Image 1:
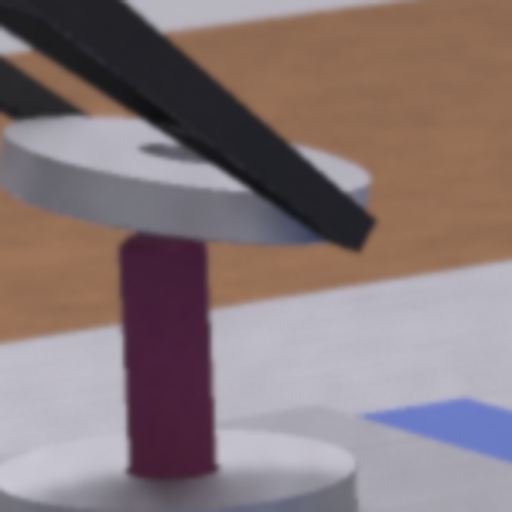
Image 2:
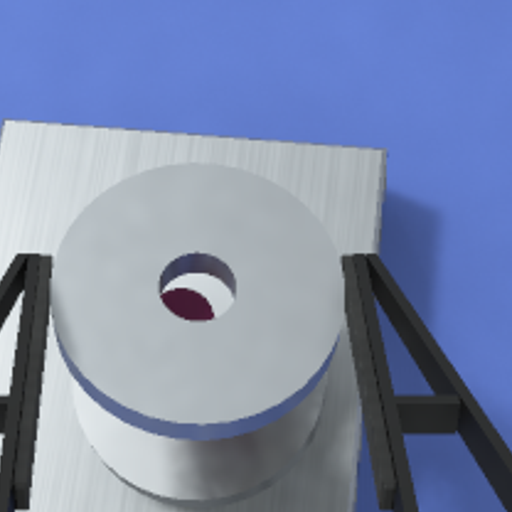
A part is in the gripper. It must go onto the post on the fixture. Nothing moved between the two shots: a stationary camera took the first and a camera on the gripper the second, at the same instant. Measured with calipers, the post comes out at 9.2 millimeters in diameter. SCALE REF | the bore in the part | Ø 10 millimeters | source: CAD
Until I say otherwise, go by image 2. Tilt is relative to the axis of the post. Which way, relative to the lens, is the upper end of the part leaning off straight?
Away from the lens
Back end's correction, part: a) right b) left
b
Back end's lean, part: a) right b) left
a
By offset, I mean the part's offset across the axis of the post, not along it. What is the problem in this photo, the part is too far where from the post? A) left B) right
B
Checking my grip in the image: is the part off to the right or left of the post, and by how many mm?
Right, 2.7 mm
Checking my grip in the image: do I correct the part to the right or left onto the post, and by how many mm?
Left, 2.7 mm
